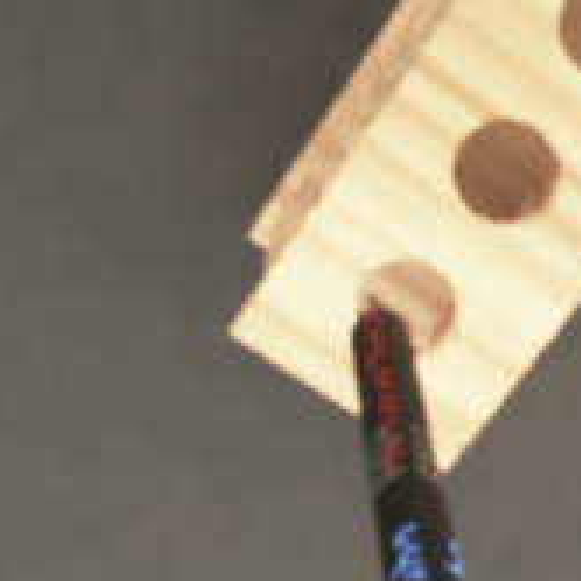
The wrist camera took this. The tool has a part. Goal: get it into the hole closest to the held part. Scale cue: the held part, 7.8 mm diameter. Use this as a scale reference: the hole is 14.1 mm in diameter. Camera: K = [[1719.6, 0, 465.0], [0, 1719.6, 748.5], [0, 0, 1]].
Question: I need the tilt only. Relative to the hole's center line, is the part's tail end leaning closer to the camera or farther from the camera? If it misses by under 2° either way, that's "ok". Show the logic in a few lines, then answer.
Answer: If it were straight, the part would be seen about 22° from end-on
It's seen about 23° from end-on
Its tail end leans 23 - 22 = 1° farther from the camera, so its leading end points closer to the camera
Answer: ok

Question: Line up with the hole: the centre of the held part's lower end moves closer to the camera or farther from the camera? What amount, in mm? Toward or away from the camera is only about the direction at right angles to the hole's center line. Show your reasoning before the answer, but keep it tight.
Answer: Leading end at [372, 296], hole at [405, 310]
Gap along the axis ≈ 10.3 mm
Pushed straight in, it lands at [374, 267]
Its miss has a component of 42.4 px closer to the camera
Scale that way ≈ 7.0 px/mm
Offset = 42.4 / 7.0 = 6.1 mm
Answer: Farther, 6.1 mm

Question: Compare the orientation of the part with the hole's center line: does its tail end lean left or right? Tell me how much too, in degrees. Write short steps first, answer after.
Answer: Leading end at [372, 296]
50 mm back along its center line: [405, 479]
If it were straight, that would be at [365, 478]
The difference has a component of 40.2 px right
At about 9.27 px/mm, that's 40.2 / 9.27 = 4.3 mm
Its tail end leans asin(4.3 / 50) = 5° that way, so its leading end points left
Answer: Right, 5°

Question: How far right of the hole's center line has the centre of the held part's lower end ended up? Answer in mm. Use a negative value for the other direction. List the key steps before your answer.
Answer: Leading end at [372, 296], hole at [405, 310]
Gap along the axis ≈ 10.3 mm
Pushed straight in, it lands at [374, 267]
Its miss has a component of 32.7 px left
Scale that way ≈ 7.31 px/mm
Offset = 32.7 / 7.31 = 4.5 mm
Answer: -4.5

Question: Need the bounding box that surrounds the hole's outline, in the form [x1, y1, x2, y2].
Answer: [355, 261, 456, 358]

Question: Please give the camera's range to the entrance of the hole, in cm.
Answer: 24.5 cm

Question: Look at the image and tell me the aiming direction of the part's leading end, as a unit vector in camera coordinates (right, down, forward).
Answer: [-0.11, -0.60, 0.79]

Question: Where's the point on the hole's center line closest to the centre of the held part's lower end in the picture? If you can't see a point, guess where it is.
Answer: [405, 341]
